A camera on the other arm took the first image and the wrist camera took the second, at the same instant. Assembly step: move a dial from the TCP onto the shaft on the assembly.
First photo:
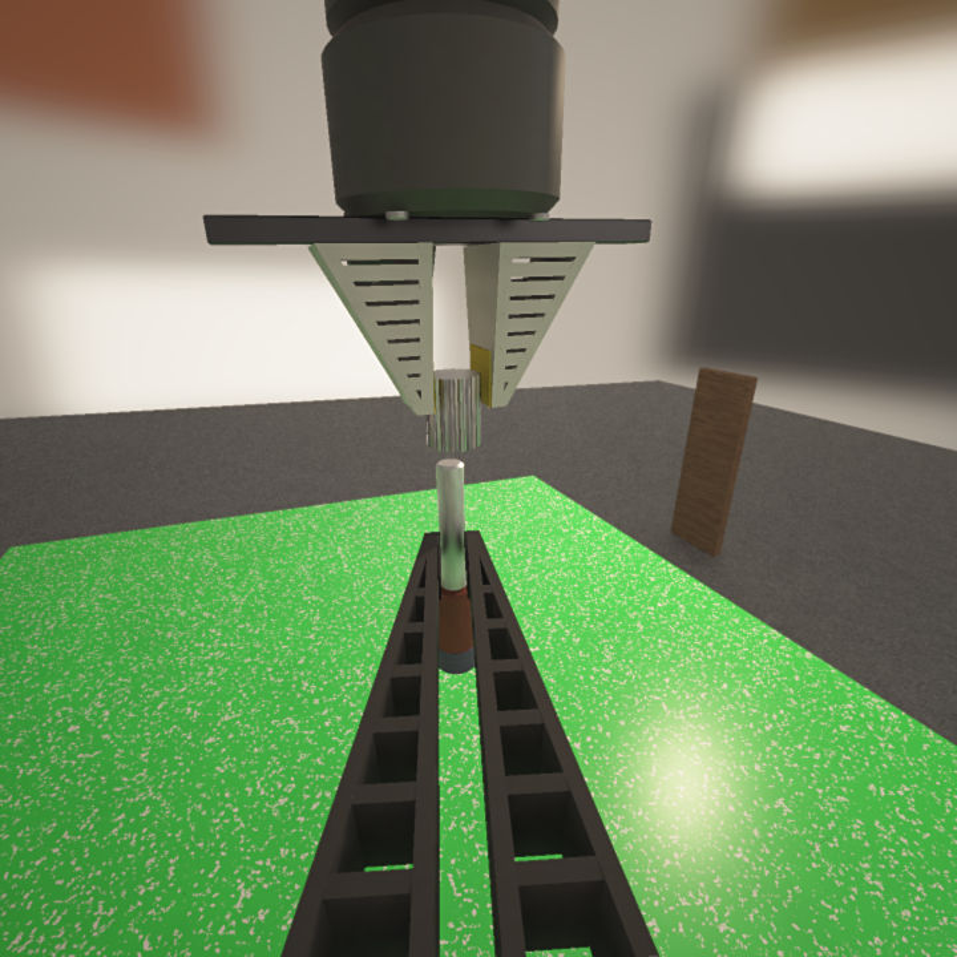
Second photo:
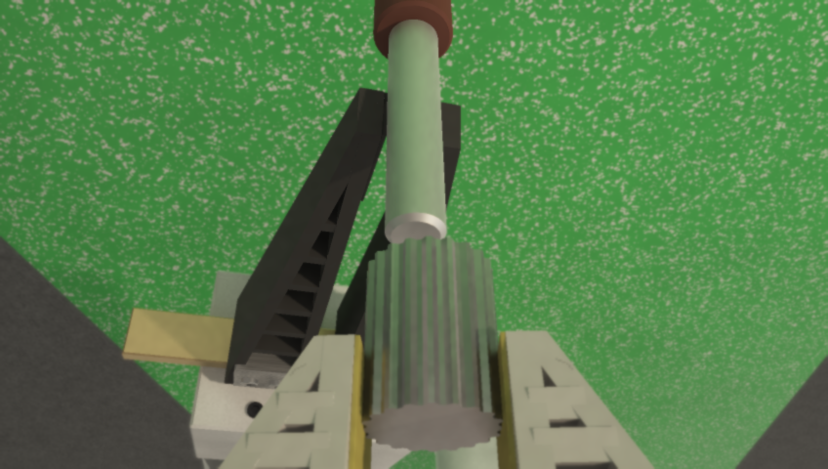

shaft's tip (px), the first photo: (449, 462)
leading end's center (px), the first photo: (454, 443)
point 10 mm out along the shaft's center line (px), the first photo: (448, 430)
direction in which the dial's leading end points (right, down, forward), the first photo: [0.02, 0.93, 0.37]
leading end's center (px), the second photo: (429, 271)
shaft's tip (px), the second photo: (415, 236)
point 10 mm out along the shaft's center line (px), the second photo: (416, 299)
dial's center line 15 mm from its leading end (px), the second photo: (431, 379)
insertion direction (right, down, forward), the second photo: [-0.01, -0.80, 0.60]
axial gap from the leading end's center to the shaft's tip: 6 mm
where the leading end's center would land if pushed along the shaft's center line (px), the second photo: (428, 235)
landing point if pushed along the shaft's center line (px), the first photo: (454, 461)
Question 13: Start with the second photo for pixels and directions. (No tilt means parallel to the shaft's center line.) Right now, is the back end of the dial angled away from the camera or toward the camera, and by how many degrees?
Away from the camera, 2 degrees
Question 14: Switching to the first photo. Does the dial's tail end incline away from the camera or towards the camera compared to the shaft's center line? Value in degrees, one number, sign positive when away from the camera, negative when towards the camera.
-2
